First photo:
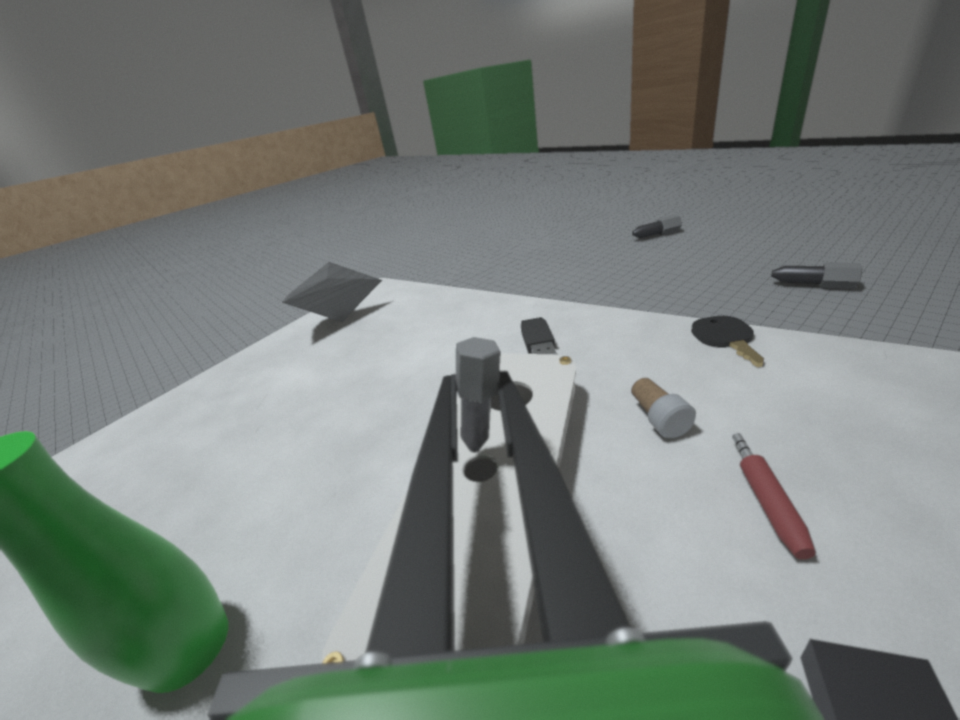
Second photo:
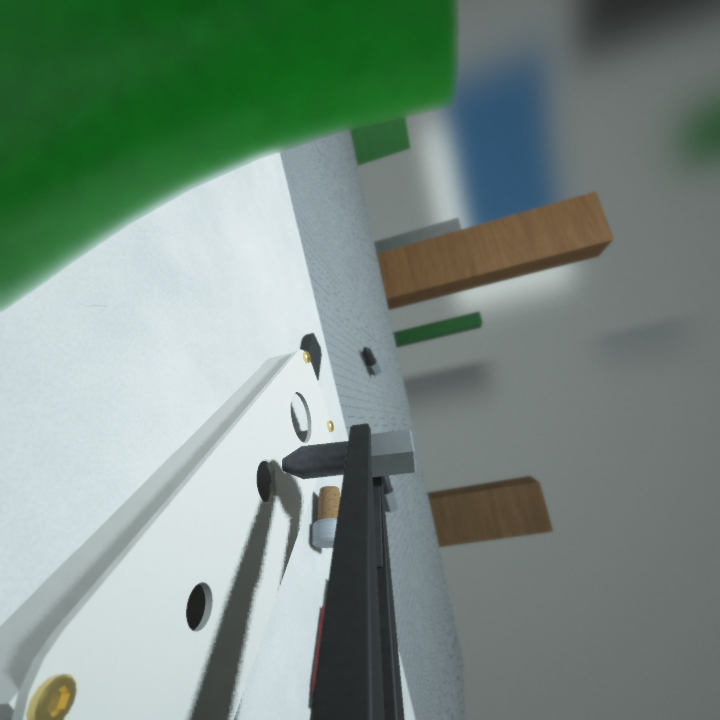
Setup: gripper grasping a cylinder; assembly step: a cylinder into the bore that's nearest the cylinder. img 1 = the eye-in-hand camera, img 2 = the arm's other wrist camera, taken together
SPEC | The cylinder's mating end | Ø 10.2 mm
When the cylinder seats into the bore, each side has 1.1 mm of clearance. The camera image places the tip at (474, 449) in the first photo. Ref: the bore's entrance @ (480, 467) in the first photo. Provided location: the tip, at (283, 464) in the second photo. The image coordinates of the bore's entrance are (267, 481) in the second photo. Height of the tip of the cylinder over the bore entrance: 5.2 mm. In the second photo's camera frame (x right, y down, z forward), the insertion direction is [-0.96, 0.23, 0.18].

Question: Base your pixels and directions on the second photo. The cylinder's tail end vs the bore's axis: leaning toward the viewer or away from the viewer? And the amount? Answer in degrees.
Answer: away, 11.1°
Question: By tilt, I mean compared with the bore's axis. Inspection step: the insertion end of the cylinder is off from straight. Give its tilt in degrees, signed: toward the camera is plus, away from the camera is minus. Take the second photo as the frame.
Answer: 11.1°
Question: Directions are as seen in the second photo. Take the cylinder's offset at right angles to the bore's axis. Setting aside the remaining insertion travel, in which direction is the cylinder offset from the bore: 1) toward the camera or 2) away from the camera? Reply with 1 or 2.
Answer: 2
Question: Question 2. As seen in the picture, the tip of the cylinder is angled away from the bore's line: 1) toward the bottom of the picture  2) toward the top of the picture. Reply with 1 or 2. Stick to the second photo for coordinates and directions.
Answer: 2
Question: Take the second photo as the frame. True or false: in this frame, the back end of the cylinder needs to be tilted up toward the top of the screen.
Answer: True
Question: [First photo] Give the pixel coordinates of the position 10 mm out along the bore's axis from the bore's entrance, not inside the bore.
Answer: (475, 447)
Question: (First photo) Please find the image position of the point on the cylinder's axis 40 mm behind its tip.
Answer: (478, 349)
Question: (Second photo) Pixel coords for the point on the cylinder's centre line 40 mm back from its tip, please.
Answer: (409, 450)
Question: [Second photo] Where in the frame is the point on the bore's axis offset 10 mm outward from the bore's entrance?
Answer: (296, 475)
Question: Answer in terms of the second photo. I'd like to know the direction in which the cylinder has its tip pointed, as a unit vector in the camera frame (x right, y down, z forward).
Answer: [-0.99, 0.11, 0.01]
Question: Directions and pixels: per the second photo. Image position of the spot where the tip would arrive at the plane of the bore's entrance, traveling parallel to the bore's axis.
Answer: (268, 467)
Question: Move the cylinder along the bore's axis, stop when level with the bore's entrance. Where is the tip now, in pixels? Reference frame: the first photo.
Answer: (476, 459)
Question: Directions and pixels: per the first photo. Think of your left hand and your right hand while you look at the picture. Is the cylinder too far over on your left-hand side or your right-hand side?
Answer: It's too far over on the left-hand side.
